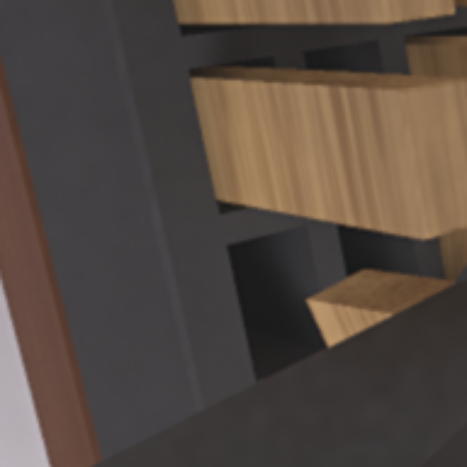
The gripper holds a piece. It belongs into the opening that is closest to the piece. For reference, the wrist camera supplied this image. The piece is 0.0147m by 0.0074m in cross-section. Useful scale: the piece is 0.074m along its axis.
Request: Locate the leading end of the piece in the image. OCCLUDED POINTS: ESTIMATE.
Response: x=359, y=340

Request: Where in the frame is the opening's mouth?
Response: x=281, y=302

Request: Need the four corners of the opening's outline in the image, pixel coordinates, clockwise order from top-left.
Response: x=226, y=245, x=307, y=224, x=333, y=355, x=255, y=381

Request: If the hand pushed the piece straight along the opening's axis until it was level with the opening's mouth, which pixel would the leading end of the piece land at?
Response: x=292, y=319

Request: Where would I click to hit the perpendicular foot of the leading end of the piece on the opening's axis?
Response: x=348, y=321

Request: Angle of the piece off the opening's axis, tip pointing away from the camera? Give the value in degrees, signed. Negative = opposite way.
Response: 2

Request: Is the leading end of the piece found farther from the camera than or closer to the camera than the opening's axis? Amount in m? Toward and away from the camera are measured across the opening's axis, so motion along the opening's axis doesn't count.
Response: 0.0021 m farther

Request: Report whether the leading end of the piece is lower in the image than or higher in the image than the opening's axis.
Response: Lower

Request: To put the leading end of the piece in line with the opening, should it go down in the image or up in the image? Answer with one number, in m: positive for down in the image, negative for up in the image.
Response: -0.0016

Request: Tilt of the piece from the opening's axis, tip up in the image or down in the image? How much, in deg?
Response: 3° down

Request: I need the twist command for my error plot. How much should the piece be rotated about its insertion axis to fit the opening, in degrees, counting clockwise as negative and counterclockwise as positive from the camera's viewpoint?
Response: -12°

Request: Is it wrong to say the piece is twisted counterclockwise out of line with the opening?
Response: No
